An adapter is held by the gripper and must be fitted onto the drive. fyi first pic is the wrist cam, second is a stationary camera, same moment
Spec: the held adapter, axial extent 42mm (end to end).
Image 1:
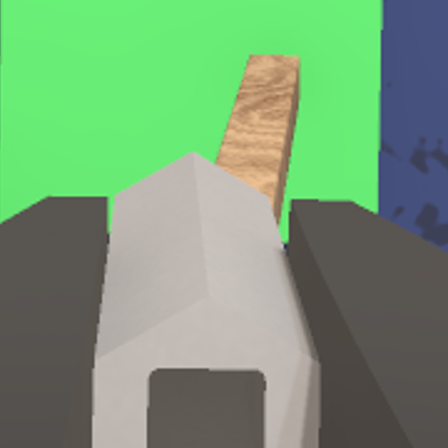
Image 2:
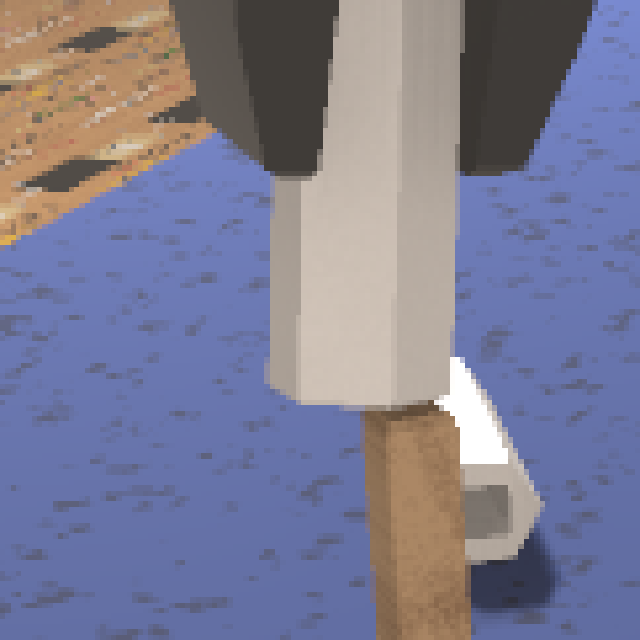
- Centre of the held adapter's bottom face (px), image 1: (190, 240)
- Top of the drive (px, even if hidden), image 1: (231, 260)
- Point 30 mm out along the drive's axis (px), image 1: (191, 429)
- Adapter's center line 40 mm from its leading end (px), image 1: (205, 417)
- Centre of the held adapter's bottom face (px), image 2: (359, 392)
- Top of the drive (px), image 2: (408, 407)
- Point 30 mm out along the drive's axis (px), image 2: (384, 46)
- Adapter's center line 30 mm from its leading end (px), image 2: (368, 22)
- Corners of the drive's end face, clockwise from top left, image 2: (366, 404), (427, 393), (451, 411), (389, 423)
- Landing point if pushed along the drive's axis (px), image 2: (360, 408)
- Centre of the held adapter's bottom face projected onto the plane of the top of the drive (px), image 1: (192, 234)

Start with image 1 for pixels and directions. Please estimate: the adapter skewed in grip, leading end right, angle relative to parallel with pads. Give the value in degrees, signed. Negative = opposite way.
0.0

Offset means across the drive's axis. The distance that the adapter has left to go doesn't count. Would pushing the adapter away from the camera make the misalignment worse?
No

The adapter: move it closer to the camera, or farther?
Farther

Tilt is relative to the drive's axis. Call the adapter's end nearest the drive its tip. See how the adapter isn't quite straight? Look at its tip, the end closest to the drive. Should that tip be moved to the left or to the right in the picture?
Right

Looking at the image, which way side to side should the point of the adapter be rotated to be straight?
Right

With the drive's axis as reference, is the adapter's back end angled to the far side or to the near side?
Near side
